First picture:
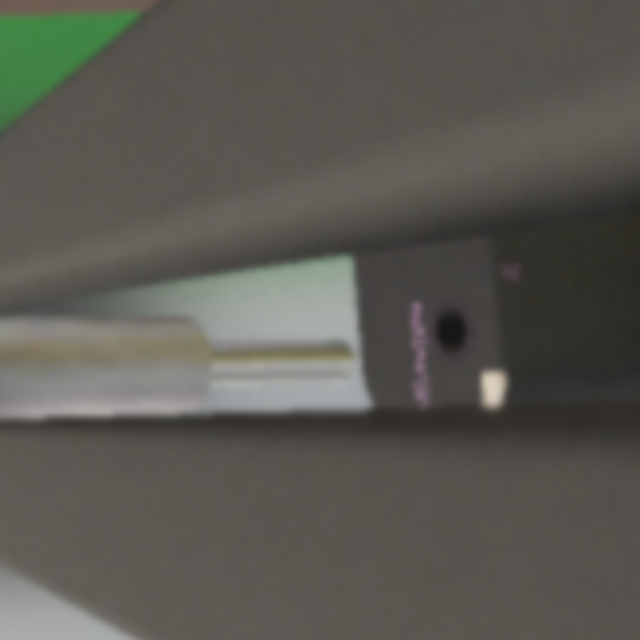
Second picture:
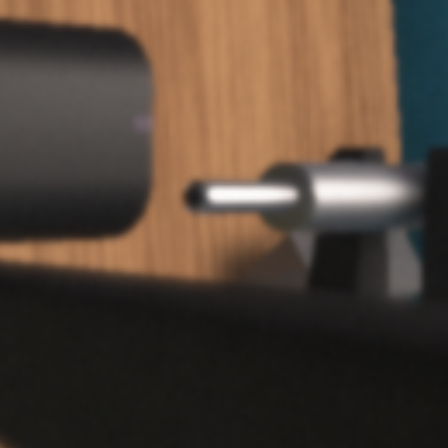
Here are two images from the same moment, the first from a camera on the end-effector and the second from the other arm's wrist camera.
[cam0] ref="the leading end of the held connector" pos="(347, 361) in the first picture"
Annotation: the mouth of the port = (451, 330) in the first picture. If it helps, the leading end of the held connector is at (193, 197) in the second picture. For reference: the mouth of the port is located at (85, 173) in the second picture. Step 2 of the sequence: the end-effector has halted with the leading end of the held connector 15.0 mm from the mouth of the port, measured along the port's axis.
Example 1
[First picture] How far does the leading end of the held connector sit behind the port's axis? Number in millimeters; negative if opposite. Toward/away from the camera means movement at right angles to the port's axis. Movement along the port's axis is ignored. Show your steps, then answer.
The first picture: leading end at (347, 361), port at (451, 330)
The second picture: leading end at (193, 197), port at (85, 173)
Let g be the gap along the axis, d the offset away from the first picture's camera, and s the offset downward in the first picture
s ≈ 2.1 mm
In the first picture it looks 9.8 mm out along the axis: 0.77 g + 0.64 d - 0.01 s = 9.8
In the second picture it looks 2.7 mm across the axis (down is positive): -1.0 d + 0.02 s = 2.7
Solving: g = 15.0 mm, d = -2.7 mm
Answer: -2.7

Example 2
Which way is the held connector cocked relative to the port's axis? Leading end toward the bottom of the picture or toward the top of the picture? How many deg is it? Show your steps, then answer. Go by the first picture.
Leading end at (347, 361)
30 mm back along its center line: (71, 365)
If it were straight, that would be at (70, 385)
The difference has a component of 19.8 px toward the top of the picture
At about 11.27 px/mm, that's 19.8 / 11.27 = 1.8 mm
Its rear end leans asin(1.8 / 30) = 3° that way, so its leading end points toward the bottom of the picture
Answer: Down, 3°

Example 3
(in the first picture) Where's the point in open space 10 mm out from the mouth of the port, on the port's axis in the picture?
(370, 337)

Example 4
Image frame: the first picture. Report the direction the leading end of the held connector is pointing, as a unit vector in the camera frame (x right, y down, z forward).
[0.92, -0.01, 0.40]

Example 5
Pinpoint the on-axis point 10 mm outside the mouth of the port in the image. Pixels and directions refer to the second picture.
(149, 173)

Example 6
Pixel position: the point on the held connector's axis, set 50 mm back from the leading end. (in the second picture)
(420, 196)

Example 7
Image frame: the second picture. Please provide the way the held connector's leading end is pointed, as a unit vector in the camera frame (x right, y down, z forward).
[-0.76, -0.01, -0.65]

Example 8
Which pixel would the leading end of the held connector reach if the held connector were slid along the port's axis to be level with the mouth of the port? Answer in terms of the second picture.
(100, 199)

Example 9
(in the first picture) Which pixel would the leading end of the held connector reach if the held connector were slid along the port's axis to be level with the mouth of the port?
(470, 350)

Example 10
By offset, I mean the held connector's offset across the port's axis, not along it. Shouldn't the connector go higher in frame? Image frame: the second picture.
Yes
